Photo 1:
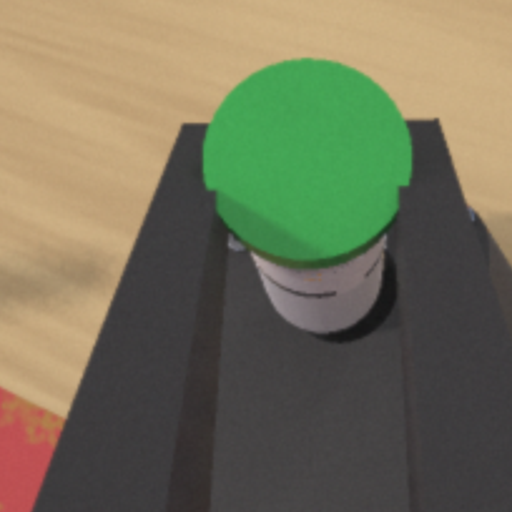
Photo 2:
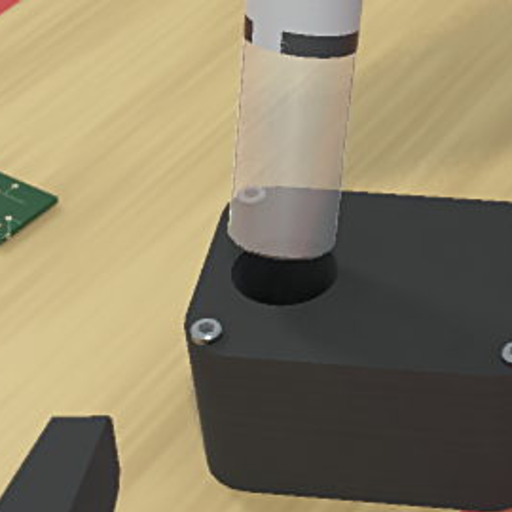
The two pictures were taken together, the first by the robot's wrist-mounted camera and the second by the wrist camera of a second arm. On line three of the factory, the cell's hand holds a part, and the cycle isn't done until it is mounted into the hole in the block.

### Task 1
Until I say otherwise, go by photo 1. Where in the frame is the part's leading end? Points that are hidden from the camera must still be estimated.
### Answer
(323, 275)
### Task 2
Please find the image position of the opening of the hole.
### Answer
(343, 287)
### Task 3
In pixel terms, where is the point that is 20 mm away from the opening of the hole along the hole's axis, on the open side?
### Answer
(308, 255)
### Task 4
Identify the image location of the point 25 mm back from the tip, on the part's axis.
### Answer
(319, 248)
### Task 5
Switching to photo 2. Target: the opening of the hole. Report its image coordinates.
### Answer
(284, 270)
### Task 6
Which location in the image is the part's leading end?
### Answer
(281, 240)
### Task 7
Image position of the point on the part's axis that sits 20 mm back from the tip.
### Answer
(290, 142)
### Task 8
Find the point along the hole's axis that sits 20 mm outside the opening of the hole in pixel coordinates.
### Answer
(276, 189)
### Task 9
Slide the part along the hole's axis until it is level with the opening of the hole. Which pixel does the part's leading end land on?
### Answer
(284, 274)
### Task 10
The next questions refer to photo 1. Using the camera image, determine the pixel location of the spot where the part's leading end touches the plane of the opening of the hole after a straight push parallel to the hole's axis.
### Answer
(337, 288)
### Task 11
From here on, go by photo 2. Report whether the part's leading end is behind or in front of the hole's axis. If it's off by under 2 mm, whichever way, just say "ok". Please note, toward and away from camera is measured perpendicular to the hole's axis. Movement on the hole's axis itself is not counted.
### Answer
ok
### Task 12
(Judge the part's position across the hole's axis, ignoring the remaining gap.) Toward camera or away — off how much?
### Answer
1.1 mm toward the camera.
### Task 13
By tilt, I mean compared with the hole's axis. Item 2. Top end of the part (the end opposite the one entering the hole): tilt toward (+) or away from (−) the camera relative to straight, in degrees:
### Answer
-15°
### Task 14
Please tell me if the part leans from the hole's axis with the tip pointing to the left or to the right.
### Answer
Left
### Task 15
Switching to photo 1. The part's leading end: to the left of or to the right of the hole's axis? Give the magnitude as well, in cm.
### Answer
0.11 cm left
